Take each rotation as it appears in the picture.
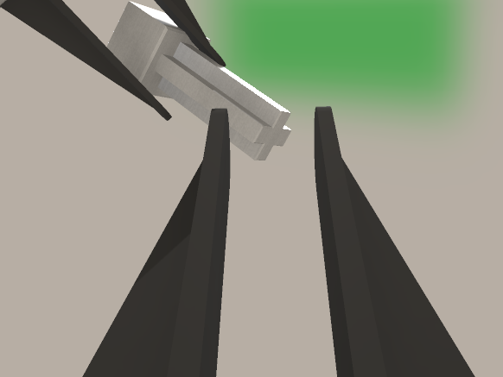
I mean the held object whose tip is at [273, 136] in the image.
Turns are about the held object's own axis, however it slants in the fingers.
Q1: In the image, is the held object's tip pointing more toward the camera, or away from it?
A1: toward
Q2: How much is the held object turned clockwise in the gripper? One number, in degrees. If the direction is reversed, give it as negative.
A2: -26
